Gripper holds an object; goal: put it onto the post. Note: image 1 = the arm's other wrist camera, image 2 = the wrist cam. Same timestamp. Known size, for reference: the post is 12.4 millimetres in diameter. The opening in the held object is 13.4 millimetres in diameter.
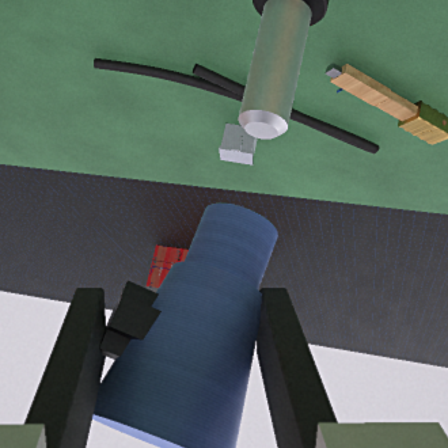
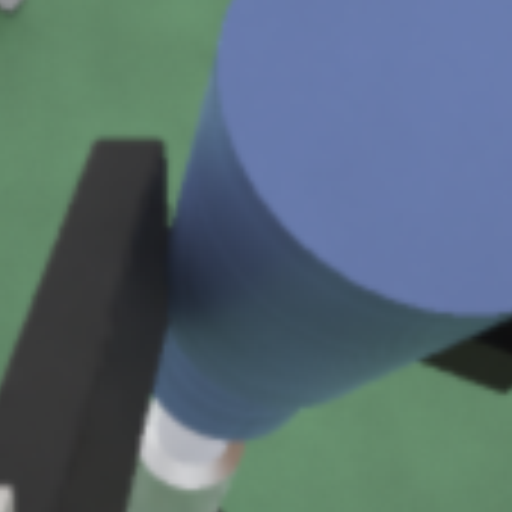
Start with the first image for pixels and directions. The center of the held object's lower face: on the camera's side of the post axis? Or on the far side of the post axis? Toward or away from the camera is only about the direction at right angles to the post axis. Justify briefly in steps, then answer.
The first image: leading end at (241,222), post at (261,130)
The second image: leading end at (226,355), post at (193,430)
Let g be the gap along the axis, d the offset away from the first image's camera, and s the offset to the right in the first image
s ≈ 0.1 mm
In the first image it looks 21.2 mm out along the axis: 0.89 g + 0.46 d = 21.2
In the second image it looks 8.1 mm out along the axis: 0.4 g + 0.88 d - 0.26 s = 8.1
Solving: g = 24.9 mm, d = -2.1 mm
Answer: camera's side
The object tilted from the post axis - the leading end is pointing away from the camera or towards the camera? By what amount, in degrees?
away, 3 degrees
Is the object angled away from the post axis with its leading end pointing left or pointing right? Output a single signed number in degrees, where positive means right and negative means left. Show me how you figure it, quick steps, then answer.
Leading end at (241,222)
50 mm back along its center line: (163,424)
If it were straight, that would be at (194,434)
The difference has a component of 32.2 px left
At about 4.6 px/mm, that's 32.2 / 4.6 = 7.0 mm
Its back end leans asin(7.0 / 50) = 8° that way, so its leading end points right
Answer: 8
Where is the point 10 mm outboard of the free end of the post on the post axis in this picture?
(253,167)
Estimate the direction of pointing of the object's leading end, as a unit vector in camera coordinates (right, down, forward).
[0.35, -0.90, 0.25]
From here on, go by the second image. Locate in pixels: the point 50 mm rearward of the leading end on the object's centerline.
(416,127)
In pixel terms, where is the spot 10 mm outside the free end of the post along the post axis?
(206,395)
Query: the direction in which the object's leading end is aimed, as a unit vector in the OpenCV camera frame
[-0.38, 0.42, 0.82]
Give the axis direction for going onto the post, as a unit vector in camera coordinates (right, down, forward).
[-0.25, 0.49, 0.83]
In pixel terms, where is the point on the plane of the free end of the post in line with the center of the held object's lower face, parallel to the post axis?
(191,449)
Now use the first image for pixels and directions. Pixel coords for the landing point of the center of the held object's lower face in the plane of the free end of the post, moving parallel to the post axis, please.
(262,126)
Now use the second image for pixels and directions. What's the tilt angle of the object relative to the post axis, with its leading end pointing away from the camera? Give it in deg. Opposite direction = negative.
1
